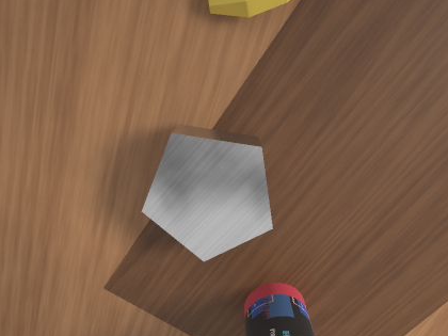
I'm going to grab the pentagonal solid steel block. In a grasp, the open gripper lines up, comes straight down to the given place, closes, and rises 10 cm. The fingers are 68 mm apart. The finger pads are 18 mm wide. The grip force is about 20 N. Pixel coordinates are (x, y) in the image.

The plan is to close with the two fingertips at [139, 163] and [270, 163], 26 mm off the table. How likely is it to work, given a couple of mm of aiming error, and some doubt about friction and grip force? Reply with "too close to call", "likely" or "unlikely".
too close to call
